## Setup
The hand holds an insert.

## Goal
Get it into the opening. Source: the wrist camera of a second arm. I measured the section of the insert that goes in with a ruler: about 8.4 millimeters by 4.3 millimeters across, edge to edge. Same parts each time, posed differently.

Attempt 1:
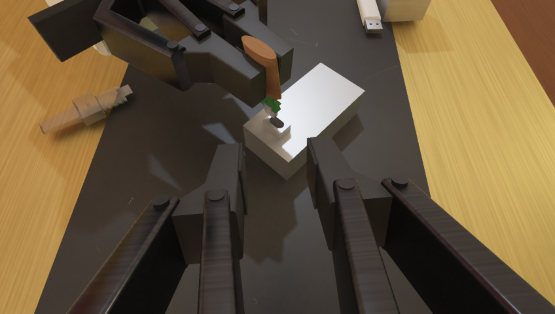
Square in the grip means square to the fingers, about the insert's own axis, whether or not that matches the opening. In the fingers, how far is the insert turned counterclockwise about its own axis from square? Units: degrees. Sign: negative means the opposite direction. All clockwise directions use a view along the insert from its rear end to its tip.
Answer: -0.1

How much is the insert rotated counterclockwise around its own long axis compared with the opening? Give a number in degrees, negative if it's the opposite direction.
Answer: 0.0

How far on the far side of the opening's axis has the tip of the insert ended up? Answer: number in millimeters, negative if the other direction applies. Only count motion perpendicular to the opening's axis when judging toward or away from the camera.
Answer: 3.0

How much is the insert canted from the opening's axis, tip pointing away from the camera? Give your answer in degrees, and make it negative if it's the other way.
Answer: 4.4
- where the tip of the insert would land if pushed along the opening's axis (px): x=271, y=118
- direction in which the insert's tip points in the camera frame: [0.09, 0.44, 0.89]

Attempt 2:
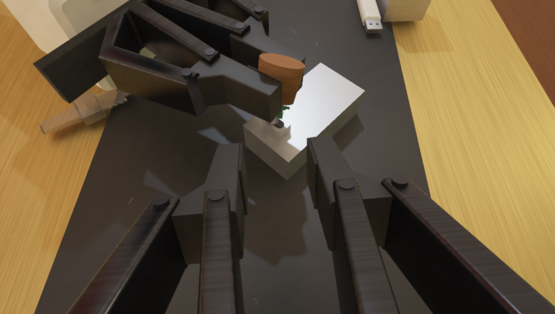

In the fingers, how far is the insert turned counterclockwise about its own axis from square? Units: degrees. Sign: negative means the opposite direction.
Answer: 23.8

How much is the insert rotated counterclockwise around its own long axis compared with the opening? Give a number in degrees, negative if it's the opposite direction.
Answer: 32.7

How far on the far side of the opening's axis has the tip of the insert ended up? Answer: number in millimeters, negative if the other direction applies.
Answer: 0.6

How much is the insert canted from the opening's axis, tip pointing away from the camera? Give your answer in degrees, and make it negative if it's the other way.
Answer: 6.4
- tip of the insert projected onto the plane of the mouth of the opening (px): x=270, y=121
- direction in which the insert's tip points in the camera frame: [-0.12, 0.41, 0.91]

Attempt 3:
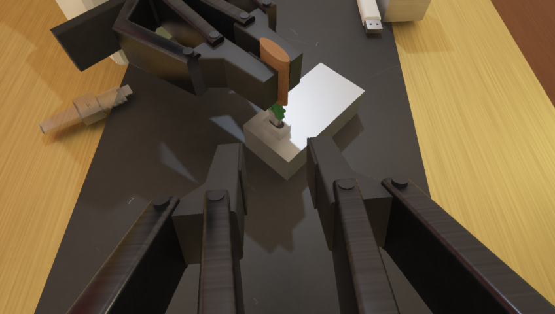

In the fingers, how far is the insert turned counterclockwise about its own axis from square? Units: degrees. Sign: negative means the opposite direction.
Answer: -8.9

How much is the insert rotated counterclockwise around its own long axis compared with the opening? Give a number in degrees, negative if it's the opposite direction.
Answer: -8.9

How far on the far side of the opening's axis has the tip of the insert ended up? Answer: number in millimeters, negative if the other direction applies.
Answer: 0.9

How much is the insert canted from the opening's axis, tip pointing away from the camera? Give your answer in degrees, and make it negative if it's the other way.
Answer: -1.7
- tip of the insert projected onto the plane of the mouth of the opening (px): x=275, y=121
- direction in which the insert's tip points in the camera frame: [0.00, 0.53, 0.85]

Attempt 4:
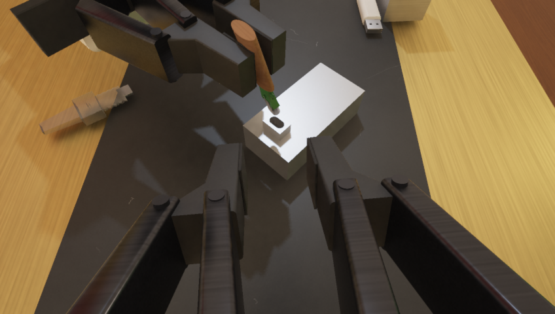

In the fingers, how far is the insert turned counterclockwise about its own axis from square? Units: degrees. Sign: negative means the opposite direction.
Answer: -17.0

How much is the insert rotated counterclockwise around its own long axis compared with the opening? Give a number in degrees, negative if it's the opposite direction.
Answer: -15.5

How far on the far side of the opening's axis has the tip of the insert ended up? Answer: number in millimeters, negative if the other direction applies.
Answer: -1.6

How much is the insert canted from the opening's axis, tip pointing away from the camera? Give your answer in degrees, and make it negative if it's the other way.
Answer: -4.0
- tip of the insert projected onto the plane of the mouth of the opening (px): x=274, y=124
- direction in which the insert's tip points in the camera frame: [0.25, 0.55, 0.80]

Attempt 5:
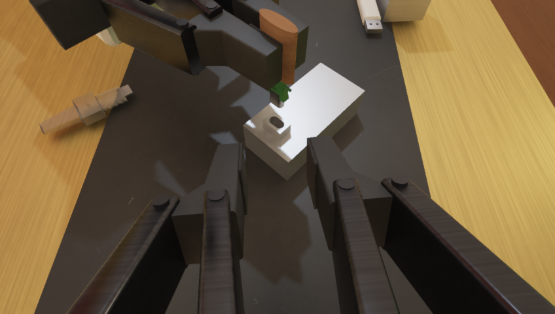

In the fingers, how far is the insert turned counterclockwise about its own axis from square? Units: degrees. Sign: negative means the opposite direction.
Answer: 0.0

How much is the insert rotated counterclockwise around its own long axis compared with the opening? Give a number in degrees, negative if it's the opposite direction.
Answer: 0.0

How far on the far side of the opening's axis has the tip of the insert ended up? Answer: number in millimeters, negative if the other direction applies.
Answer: 0.0

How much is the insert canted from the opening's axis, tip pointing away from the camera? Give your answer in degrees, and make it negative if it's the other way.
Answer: 0.0
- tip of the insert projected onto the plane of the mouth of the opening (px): x=276, y=122
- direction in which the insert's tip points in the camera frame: [-0.01, 0.51, 0.86]

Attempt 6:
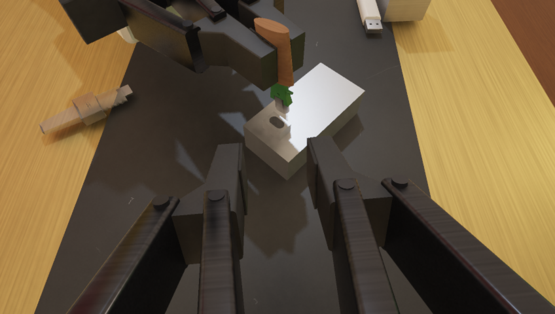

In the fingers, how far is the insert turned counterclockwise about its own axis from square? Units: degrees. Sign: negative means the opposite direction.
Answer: 6.3

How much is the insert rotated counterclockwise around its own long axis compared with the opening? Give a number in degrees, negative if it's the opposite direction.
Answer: 0.8

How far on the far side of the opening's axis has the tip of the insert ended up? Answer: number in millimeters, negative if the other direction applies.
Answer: 1.6

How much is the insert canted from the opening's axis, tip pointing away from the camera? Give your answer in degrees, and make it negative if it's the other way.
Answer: -7.0
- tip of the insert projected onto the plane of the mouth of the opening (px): x=282, y=120
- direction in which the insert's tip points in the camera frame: [0.12, 0.61, 0.79]

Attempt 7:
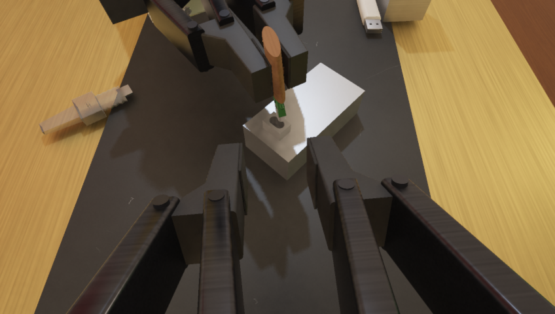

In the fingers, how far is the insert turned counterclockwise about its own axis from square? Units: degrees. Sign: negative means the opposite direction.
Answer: -13.2

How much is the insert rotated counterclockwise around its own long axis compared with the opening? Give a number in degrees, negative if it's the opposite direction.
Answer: -33.0

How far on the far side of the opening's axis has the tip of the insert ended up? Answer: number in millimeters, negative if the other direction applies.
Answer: -1.9

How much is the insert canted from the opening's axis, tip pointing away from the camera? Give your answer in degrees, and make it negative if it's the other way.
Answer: -0.3
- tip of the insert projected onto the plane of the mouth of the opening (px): x=280, y=125
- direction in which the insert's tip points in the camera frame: [0.09, 0.51, 0.85]

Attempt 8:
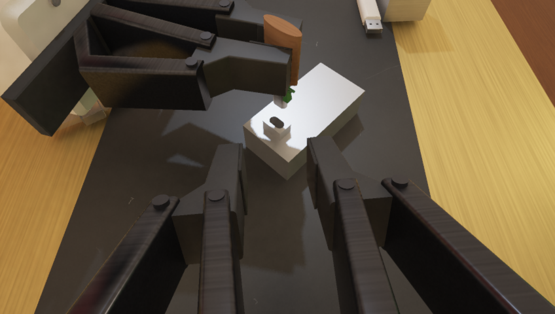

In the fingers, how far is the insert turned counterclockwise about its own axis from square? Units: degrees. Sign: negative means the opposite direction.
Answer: -25.7

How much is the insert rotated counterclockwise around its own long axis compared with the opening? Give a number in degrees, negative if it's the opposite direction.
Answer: 2.7

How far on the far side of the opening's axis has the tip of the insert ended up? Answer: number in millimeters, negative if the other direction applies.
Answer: 3.2

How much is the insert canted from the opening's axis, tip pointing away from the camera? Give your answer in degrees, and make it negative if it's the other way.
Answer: 0.0
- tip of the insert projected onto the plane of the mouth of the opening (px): x=279, y=117
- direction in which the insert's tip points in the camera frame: [-0.01, 0.51, 0.86]
